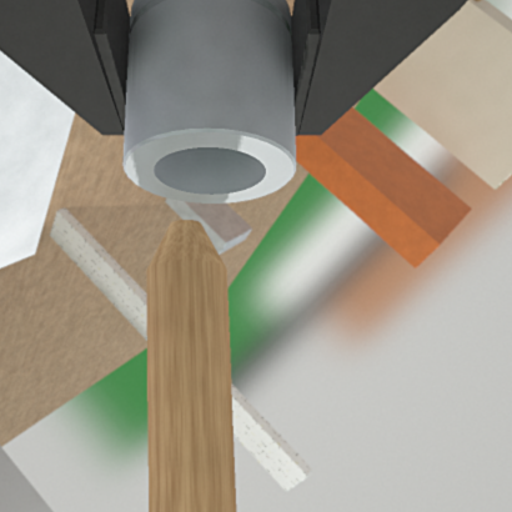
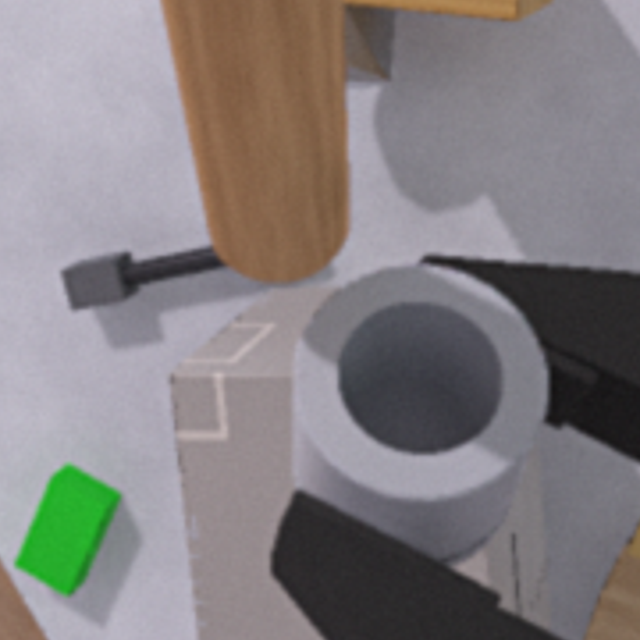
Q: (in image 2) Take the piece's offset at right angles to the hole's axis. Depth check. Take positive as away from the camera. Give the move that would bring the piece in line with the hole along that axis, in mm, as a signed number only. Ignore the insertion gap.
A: -12.3
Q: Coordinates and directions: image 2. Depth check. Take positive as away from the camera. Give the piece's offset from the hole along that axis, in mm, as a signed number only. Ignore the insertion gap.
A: +12.3
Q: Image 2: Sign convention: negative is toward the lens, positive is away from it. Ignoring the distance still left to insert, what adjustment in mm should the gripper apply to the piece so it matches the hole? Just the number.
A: -12.3
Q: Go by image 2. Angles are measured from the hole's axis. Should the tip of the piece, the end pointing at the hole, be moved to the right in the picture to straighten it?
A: No
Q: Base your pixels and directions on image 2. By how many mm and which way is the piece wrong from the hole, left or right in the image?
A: 16.2 mm left
